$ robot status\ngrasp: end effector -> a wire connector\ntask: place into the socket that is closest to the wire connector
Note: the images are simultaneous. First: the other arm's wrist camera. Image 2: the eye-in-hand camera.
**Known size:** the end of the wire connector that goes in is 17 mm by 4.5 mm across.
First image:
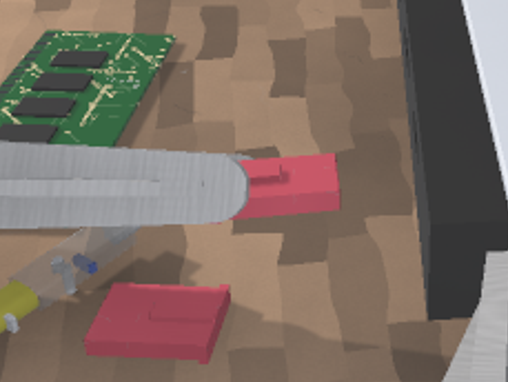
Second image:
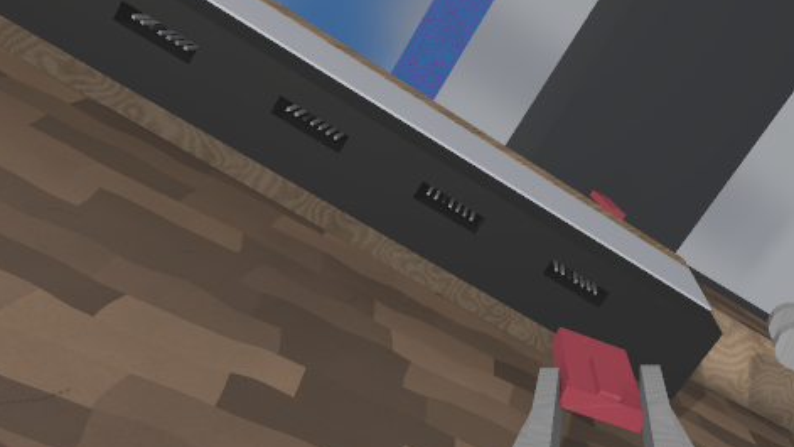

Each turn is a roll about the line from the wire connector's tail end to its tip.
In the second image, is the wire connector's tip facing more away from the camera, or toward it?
Away

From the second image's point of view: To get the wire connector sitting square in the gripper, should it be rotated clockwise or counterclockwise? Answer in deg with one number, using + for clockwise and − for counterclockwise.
-27

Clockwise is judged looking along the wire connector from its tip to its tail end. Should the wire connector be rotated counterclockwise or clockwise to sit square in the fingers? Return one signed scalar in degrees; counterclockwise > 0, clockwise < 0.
-27

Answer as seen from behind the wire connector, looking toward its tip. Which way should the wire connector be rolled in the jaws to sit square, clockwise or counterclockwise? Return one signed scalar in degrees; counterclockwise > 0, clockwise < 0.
27
